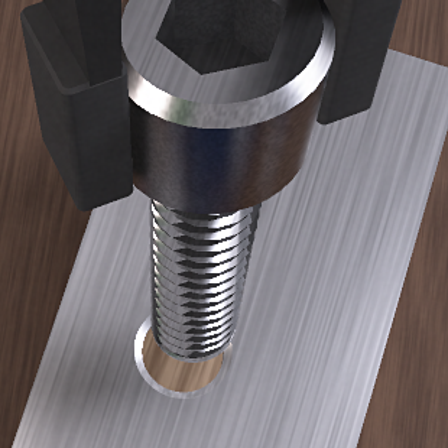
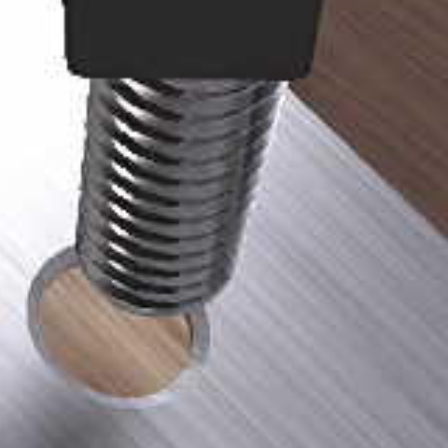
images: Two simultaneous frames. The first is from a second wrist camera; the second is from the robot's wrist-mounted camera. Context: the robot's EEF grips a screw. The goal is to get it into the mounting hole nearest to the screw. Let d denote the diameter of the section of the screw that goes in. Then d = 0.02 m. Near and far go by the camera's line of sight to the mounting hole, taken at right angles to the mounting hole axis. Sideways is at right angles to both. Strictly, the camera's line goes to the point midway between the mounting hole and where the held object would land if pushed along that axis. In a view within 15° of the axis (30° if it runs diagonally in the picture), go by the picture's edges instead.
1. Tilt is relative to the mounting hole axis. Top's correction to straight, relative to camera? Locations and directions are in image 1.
8° toward the camera.

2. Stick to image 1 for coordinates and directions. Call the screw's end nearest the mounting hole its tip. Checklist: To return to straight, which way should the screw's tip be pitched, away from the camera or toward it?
The tip should be pitched 8° away from the camera.

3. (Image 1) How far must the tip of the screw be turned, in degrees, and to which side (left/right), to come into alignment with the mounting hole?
10 degrees, left
